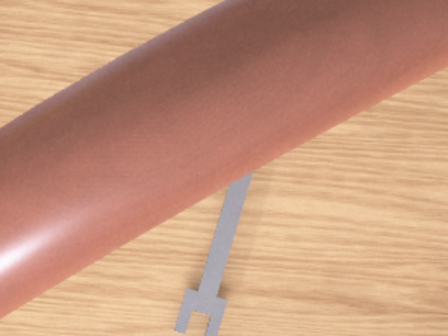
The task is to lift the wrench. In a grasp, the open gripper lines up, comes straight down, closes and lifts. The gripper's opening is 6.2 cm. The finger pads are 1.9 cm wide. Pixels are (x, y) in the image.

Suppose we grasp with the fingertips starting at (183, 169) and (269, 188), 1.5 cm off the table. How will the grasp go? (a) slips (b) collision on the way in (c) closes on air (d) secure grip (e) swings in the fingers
c
